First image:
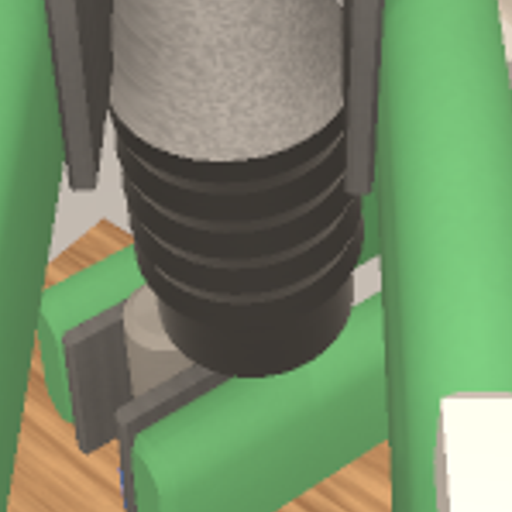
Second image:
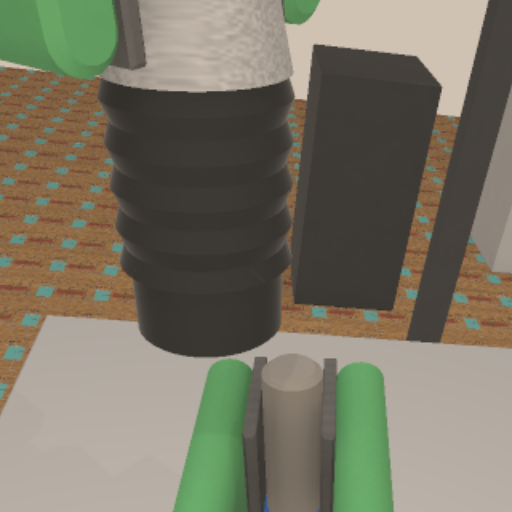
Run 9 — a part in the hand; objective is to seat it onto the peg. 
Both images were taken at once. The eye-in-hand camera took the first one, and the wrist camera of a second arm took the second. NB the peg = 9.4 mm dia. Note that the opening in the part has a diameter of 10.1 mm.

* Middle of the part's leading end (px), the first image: (255, 294)
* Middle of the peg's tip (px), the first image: (165, 306)
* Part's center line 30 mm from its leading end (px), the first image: (232, 77)
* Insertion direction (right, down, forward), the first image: [0.03, 0.78, 0.63]
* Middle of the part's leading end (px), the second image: (210, 320)
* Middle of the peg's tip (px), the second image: (292, 366)
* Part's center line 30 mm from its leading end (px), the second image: (197, 83)
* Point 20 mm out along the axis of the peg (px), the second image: (290, 242)
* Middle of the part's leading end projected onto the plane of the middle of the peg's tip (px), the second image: (216, 382)
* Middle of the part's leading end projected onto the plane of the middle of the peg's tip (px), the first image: (258, 356)
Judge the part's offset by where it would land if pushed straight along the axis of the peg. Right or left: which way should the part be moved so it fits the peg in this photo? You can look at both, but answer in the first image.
left
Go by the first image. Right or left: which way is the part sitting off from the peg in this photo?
right
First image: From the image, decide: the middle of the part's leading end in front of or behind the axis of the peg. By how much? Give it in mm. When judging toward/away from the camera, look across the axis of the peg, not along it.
In front, 7.1 mm
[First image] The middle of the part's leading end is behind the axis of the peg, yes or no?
No
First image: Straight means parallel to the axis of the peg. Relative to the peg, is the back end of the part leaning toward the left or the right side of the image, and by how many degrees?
Toward the left side, 2 degrees
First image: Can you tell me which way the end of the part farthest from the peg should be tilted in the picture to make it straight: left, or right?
Right
